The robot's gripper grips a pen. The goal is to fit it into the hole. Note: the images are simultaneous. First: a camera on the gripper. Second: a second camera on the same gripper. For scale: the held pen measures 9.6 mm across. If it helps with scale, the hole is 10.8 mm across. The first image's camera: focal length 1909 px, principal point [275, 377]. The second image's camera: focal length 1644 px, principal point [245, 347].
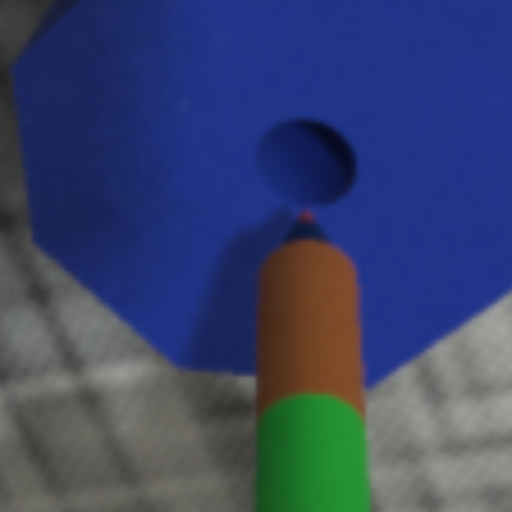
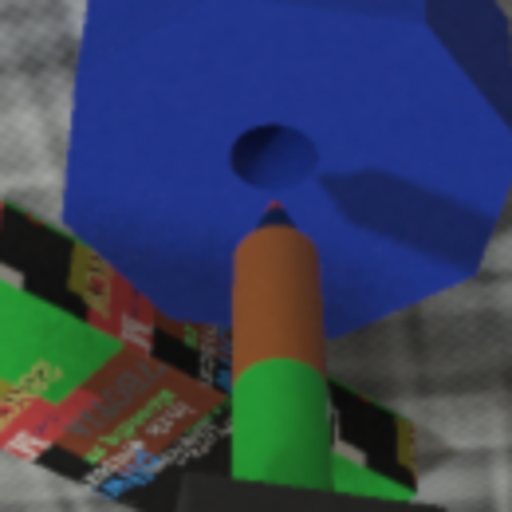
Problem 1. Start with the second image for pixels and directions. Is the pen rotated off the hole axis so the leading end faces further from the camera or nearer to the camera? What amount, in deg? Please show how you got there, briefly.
Leading end at [275, 203]
30 mm back along its center line: [279, 362]
If it were straight, that would be at [269, 402]
The difference has a component of 36.3 px nearer to the camera
At about 6.19 px/mm, that's 36.3 / 6.19 = 5.9 mm
Its tail end leans asin(5.9 / 30) = 11° that way, so its leading end points further from the camera
Answer: further, 11 degrees
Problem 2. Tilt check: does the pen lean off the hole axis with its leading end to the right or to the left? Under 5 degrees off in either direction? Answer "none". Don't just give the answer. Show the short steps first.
Leading end at [275, 203]
30 mm back along its center line: [279, 362]
If it were straight, that would be at [269, 402]
The difference has a component of 8.4 px to the right
At about 9.66 px/mm, that's 8.4 / 9.66 = 0.9 mm
Its tail end leans asin(0.9 / 30) = 2° that way, so its leading end points to the left
Answer: none
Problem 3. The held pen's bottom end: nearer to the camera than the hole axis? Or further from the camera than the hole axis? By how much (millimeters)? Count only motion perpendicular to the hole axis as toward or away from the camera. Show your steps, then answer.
The second image: leading end at [275, 203], hole at [273, 158]
The first image: leading end at [305, 214], hole at [306, 163]
Let g be the gap along the axis, d the offset away from the second image's camera, and s the offset to the right in the second image
s ≈ 0.3 mm
In the second image it looks 5.2 mm out along the axis: 0.67 g + 0.74 d = 5.2
In the first image it looks 1.7 mm across the axis (right is positive): -0.9 d + 0.44 s = 1.7
Solving: g = 9.7 mm, d = -1.7 mm
Answer: nearer, 1.7 mm
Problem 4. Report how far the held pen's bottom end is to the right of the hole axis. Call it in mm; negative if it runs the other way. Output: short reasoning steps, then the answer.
Leading end at [275, 203], hole at [273, 158]
Gap along the axis ≈ 9.6 mm
Pushed straight in, it lands at [276, 147]
Its miss has a component of 2.5 px to the right
Scale that way ≈ 8.26 px/mm
Offset = 2.5 / 8.26 = 0.3 mm
Answer: 0.3
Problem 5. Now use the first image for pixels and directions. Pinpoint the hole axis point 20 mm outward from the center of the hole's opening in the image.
[268, 269]
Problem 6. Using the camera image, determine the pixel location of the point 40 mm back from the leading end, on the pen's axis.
[311, 470]
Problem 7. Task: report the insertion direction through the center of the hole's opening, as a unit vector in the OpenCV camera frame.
[0.20, -0.60, 0.77]
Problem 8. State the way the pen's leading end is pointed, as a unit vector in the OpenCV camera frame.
[0.00, -0.61, 0.79]
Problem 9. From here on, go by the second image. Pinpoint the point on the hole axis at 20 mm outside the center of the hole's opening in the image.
[270, 277]
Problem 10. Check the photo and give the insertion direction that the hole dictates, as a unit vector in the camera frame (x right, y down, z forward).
[0.03, -0.75, 0.66]
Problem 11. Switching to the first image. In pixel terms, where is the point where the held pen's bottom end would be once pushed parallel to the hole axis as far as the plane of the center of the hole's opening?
[322, 165]
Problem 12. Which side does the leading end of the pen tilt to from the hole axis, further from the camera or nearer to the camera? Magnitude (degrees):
further, 3 degrees
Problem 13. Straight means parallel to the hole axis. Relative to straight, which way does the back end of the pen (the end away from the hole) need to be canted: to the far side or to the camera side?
Far side
